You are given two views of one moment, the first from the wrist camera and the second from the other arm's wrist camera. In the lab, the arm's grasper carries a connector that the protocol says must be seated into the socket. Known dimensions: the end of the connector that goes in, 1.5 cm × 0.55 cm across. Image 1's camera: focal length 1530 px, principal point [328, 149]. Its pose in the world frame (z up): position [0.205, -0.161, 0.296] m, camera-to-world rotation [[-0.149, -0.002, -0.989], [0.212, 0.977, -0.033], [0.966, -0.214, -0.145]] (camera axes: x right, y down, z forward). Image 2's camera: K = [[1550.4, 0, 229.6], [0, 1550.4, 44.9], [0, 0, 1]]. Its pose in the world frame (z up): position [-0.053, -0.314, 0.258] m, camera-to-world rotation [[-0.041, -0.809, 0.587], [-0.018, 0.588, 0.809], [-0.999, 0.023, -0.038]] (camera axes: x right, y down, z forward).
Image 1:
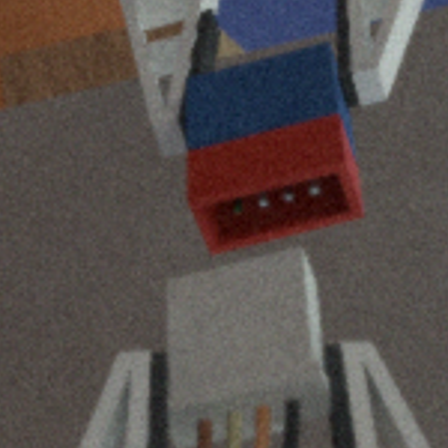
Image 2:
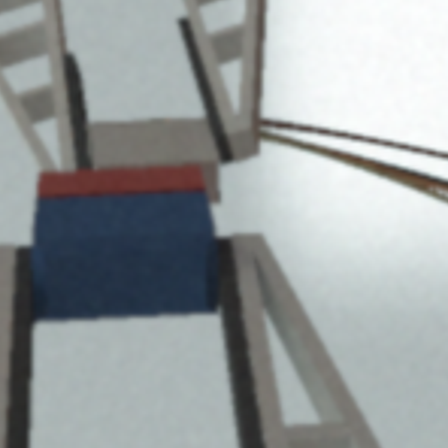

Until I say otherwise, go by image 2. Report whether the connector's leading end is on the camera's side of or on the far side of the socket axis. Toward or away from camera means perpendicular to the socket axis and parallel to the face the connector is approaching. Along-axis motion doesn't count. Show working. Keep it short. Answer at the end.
Image 2: leading end at [157, 185], socket at [120, 205]
Image 1: leading end at [242, 278], socket at [276, 209]
Let g be the gap along the axis, d the offset away from image 2's camera, and s the offset to the right in image 2
s ≈ 4.5 mm
In image 2 it looks 2.1 mm out along the axis: 0.31 g - 0.95 d + 0.04 s = 2.1
In image 1 it looks 7.2 mm out along the axis: 0.67 g + 0.74 d + 0.11 s = 7.2
Solving: g = 9.0 mm, d = 0.9 mm
Answer: Far side
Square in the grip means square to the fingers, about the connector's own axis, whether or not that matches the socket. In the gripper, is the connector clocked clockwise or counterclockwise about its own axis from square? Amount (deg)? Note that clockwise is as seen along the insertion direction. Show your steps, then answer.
Across its leading end, its midline runs from [94, 187] to [220, 182]
Square in the fingers, that would run from [97, 204] to [217, 166]
So it's rolled about 16° counterclockwise
Answer: Counterclockwise, 16°
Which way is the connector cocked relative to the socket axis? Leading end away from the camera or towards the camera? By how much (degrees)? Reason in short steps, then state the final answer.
Leading end at [157, 185]
10 mm back along its center line: [153, 161]
If it were straight, that would be at [153, 161]
The difference has a component of 0.0 px towards the camera
At about 7.66 px/mm, that's 0.0 / 7.66 = 0.0 mm
Its tail end leans asin(0.0 / 10) = 0° that way
Answer: 0°
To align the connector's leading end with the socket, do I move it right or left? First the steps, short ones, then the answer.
Leading end at [157, 185], socket at [120, 205]
Gap along the axis ≈ 8.9 mm
Pushed straight in, it lands at [161, 208]
Its miss has a component of 39.7 px right
Scale that way ≈ 8.84 px/mm
Offset = 39.7 / 8.84 = 4.5 mm
Answer: Left
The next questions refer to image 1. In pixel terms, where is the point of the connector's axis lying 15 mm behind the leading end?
[247, 382]
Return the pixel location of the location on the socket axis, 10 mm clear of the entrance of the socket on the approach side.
[281, 271]
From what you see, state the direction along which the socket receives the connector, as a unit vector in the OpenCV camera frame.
[-0.08, -0.64, 0.77]
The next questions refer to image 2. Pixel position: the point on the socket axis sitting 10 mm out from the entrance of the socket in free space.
[118, 179]
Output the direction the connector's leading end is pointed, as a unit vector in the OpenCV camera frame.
[0.09, 0.21, -0.97]
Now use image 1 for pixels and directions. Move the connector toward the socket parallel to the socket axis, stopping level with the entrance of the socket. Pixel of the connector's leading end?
[239, 222]
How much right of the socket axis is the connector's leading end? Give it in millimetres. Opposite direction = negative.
-4.3
